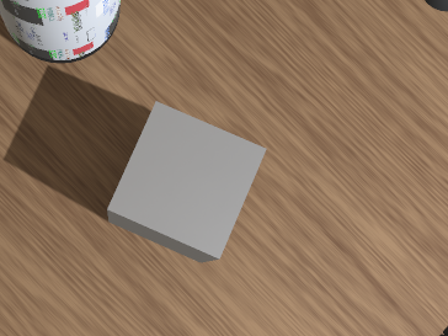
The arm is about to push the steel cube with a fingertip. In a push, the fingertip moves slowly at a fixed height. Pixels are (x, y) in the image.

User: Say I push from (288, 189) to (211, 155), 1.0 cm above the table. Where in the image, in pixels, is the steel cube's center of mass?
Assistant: (180, 188)

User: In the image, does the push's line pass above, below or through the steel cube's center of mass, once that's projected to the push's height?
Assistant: Above it

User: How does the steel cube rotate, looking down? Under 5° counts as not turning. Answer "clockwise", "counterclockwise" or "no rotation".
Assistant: counterclockwise
